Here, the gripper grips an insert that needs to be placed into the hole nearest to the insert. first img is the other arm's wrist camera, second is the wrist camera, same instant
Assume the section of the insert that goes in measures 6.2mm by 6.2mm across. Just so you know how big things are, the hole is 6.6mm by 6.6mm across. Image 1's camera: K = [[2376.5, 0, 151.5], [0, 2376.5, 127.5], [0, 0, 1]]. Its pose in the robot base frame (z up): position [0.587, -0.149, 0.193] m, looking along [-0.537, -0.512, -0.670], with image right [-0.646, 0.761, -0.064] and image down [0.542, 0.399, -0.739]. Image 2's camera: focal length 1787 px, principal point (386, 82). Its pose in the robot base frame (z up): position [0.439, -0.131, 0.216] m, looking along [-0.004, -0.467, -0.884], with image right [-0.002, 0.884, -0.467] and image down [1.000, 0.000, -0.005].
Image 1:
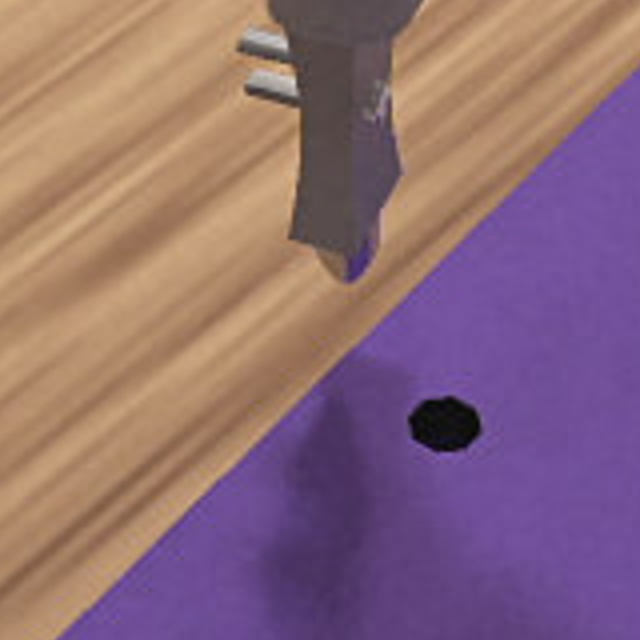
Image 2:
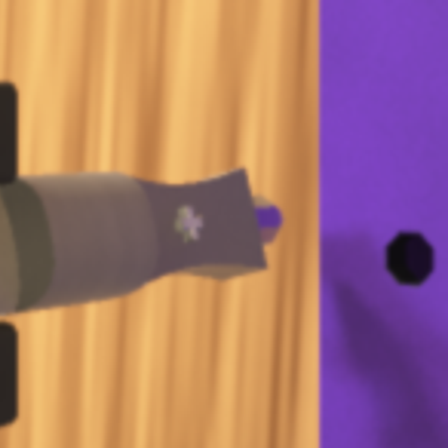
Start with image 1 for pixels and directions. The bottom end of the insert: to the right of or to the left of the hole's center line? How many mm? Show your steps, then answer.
Tip at (345, 274), hole at (445, 424)
Gap along the axis ≈ 7.3 mm
Pushed straight in, it lands at (346, 324)
Its miss has a component of 99.2 px left
Scale that way ≈ 10.13 px/mm
Offset = 99.2 / 10.13 = 9.8 mm
Final answer: 9.8 mm left
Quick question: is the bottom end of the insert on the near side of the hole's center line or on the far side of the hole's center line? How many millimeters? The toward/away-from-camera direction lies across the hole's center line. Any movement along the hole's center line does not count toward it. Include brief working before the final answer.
Image 1: tip at (345, 274), hole at (445, 424)
Image 2: tip at (274, 219), hole at (409, 258)
Let g be the gap along the axis, d the offset away from image 1's camera, and s the offset to the right in image 1
s ≈ -9.8 mm
In image 1 it looks 14.3 mm out along the axis: 0.65 g + 0.76 d + 0.02 s = 14.3
In image 2 it looks -7.8 mm across the axis (down is positive): -0.91 d - 0.41 s = -7.8
Solving: g = 7.1 mm, d = 13.0 mm
Final answer: 13.0 mm to the far side
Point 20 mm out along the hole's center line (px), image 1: (449, 280)
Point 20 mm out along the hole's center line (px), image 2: (331, 272)
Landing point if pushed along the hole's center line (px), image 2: (303, 216)
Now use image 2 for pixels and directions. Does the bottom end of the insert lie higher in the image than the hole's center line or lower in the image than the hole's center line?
Higher
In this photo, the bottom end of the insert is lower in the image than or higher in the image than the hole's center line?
Higher
